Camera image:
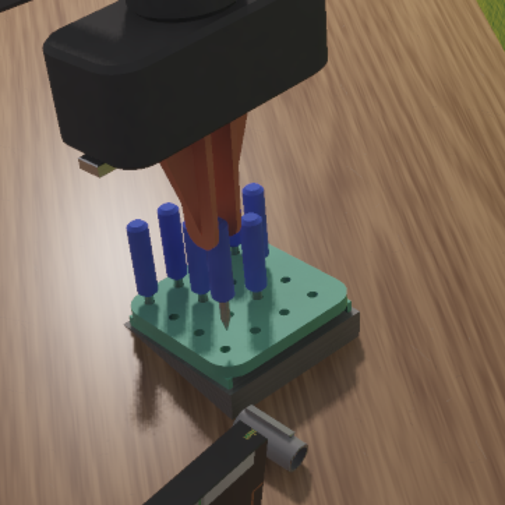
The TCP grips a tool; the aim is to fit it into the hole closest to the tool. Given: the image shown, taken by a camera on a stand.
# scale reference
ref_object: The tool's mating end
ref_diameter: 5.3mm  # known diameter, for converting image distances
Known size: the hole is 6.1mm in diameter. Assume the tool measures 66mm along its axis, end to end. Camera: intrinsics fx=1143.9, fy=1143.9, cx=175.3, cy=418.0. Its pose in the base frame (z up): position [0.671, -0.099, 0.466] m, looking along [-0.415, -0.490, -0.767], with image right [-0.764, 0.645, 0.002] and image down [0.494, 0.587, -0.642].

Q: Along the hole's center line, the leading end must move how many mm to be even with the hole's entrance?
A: 11.7 mm
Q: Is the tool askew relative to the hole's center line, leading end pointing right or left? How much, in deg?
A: 0°
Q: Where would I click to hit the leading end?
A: [226, 330]
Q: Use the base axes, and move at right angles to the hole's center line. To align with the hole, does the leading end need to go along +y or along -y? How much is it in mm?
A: -y, 0.5 mm
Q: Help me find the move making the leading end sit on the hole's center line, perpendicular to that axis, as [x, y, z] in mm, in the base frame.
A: [2.1, -0.5, -0.1]
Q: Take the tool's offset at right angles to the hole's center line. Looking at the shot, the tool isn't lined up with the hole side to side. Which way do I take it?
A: Left
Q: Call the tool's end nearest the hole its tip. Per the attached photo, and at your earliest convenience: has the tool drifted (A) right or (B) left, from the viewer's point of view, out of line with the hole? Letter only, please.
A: A
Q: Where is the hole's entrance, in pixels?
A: [225, 349]
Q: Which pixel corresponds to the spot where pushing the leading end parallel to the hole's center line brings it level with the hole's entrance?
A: [229, 347]
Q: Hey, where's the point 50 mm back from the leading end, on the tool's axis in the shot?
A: [217, 248]
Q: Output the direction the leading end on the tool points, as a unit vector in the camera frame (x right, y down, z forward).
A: [0.12, 0.75, 0.66]
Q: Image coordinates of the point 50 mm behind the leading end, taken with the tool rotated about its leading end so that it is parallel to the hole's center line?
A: [217, 249]
